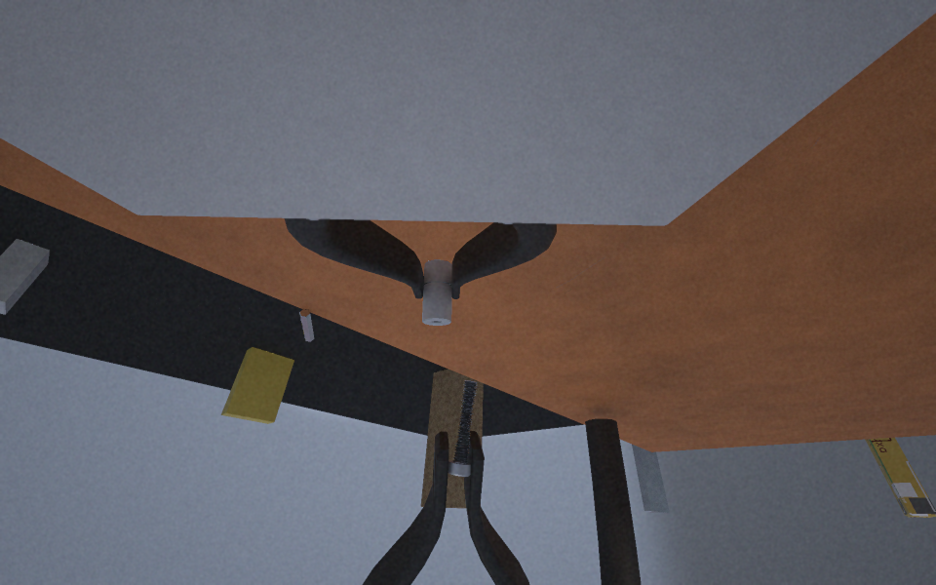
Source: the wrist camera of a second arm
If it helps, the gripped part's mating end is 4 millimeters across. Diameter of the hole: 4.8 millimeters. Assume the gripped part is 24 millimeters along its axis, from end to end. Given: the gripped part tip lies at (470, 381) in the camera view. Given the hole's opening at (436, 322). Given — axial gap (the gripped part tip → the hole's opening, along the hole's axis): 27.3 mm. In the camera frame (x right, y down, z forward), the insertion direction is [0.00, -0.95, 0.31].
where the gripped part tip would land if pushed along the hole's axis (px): (470, 291)
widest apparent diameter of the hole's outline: 11 px
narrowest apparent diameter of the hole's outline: 3 px
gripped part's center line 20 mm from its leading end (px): (460, 456)
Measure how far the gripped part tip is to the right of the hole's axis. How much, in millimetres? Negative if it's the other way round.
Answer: 12.0
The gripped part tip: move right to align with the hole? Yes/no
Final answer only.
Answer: no
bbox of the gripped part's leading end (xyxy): [464, 380, 477, 382]
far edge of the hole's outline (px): (436, 323)
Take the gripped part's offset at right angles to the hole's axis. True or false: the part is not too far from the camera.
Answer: True
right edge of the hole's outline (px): (442, 322)
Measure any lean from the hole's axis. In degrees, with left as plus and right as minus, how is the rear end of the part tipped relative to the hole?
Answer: +8°
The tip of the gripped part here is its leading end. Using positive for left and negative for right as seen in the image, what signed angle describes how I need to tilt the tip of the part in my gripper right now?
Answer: 8°
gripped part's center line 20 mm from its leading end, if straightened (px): (471, 457)
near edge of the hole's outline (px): (436, 321)
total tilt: 8°
